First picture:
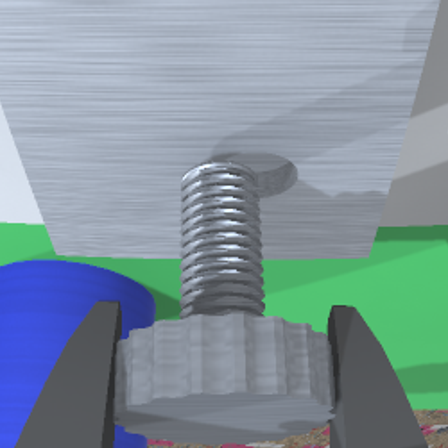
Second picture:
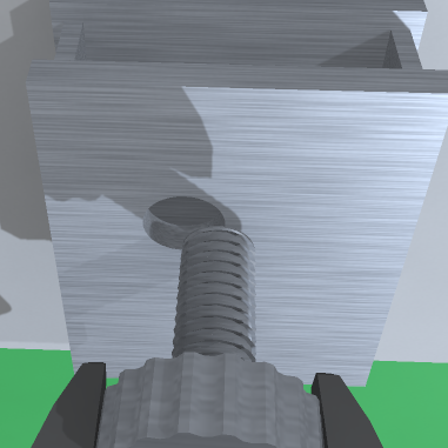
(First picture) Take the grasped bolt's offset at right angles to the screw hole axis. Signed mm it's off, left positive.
5.6 mm

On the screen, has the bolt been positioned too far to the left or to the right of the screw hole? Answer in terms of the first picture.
It has been positioned too far to the left.

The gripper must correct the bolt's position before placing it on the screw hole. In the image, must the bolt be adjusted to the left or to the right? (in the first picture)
To the right

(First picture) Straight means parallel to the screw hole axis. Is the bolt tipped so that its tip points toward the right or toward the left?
Its tip points toward the left.

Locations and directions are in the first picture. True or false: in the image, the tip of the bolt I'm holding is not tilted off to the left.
False

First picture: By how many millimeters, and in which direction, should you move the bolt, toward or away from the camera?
2.7 mm away from the camera

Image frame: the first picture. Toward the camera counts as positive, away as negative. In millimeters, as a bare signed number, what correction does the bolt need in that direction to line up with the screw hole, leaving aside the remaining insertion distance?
-2.7
